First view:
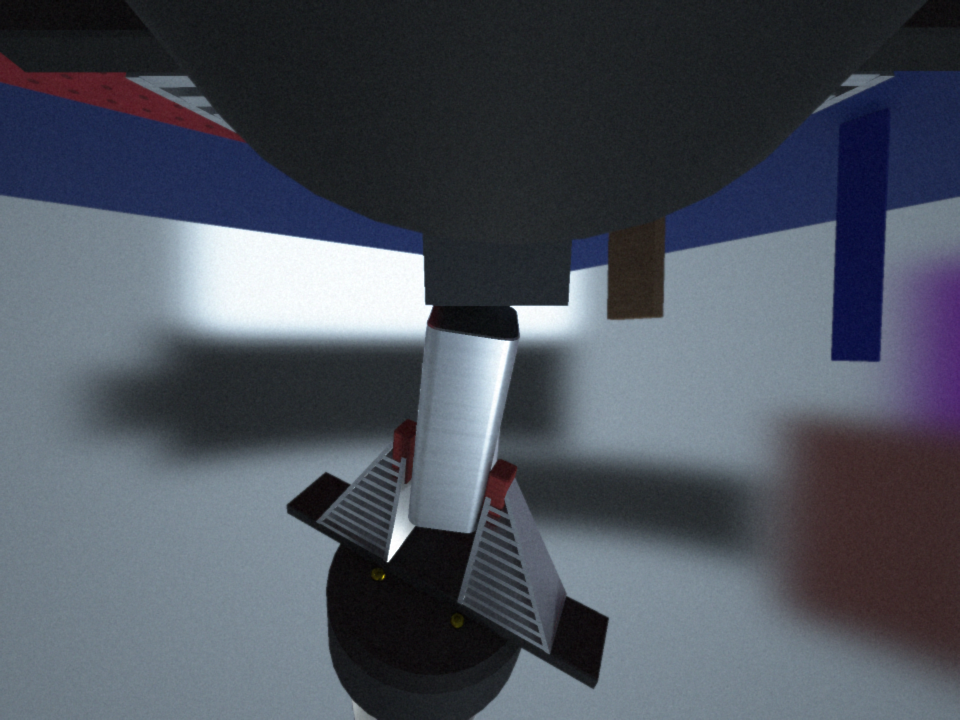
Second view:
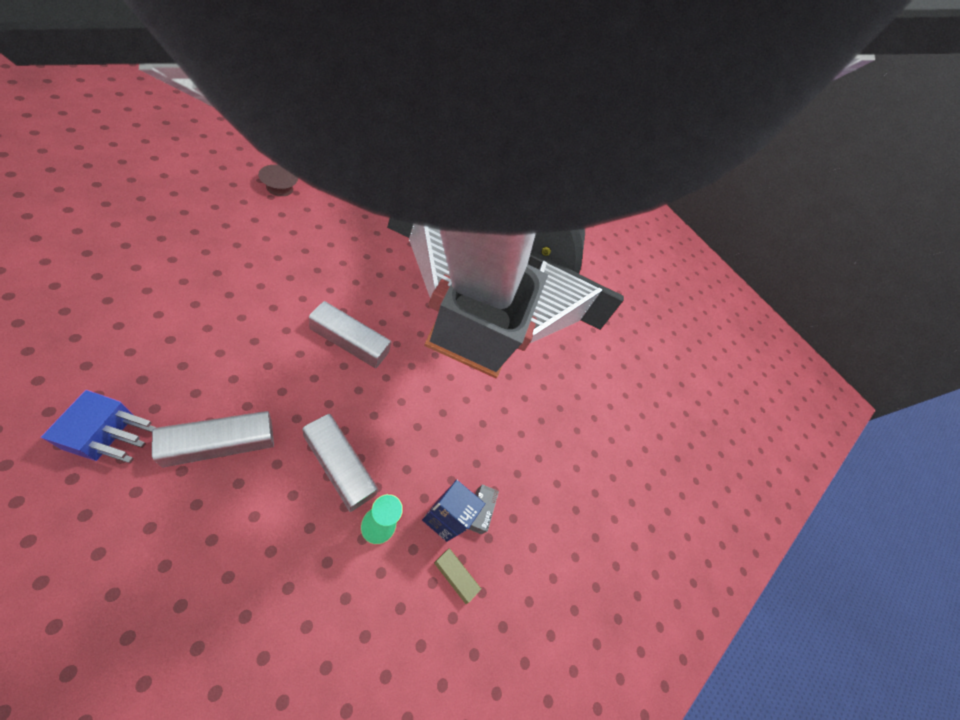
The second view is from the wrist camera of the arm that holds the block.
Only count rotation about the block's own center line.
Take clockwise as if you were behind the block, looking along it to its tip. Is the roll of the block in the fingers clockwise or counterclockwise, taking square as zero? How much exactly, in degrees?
clockwise, 23 degrees
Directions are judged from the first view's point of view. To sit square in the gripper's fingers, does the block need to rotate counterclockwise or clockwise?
clockwise
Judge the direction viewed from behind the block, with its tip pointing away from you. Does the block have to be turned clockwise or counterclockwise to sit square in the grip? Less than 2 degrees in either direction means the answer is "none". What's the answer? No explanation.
counterclockwise
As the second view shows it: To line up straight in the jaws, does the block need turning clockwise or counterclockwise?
counterclockwise
